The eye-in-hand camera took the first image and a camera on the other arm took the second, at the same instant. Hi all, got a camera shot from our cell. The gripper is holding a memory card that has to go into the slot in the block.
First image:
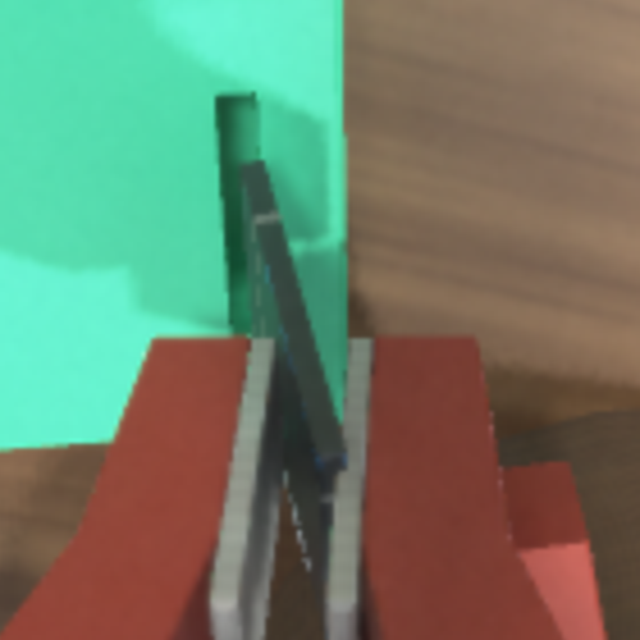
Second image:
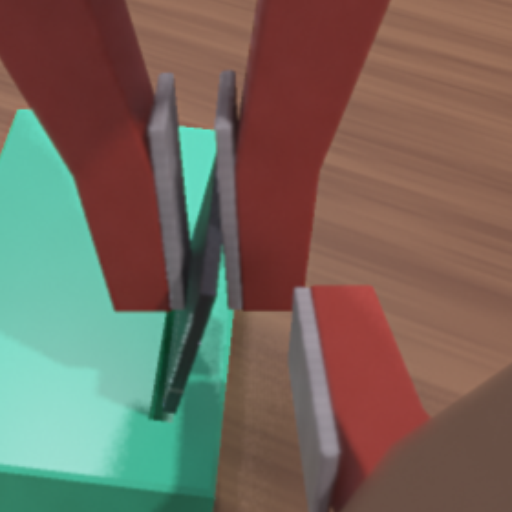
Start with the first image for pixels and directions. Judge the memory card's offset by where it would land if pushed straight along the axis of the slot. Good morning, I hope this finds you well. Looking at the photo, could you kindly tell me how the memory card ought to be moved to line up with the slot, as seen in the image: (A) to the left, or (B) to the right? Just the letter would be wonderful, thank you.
A
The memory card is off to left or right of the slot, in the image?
Right
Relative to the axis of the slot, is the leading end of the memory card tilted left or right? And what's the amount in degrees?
7 degrees left
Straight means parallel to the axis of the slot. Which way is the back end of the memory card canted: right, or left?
It's canted right.
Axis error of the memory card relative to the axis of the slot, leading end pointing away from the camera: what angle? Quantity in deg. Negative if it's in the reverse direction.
-11
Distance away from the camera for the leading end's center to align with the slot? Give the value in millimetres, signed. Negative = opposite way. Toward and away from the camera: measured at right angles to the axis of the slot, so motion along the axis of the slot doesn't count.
-1.5
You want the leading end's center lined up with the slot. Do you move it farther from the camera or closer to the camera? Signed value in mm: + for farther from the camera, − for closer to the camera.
-1.5
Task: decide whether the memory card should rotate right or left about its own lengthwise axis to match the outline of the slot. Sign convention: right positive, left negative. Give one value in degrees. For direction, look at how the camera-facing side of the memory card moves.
+1
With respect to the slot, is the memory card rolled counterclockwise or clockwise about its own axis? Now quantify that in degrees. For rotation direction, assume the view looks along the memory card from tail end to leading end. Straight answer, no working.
1 degree counterclockwise
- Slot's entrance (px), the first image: (242, 220)
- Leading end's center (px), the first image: (258, 263)
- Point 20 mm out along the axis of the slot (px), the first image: (252, 352)
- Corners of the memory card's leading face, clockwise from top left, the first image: (238, 161), (263, 158), (275, 354), (253, 357)
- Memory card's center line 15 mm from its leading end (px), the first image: (291, 389)
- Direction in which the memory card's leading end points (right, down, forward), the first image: [-0.26, -0.76, 0.60]
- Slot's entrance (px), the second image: (169, 358)
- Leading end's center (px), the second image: (177, 345)
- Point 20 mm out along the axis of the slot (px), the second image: (177, 266)
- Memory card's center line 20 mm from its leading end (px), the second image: (200, 271)
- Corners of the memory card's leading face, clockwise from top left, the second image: (178, 281), (191, 283), (175, 415), (161, 412)
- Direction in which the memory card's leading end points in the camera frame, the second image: [-0.15, 0.50, 0.85]
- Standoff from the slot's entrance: 4.9 mm
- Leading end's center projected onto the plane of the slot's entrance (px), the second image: (175, 366)
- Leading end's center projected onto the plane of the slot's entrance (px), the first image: (255, 233)
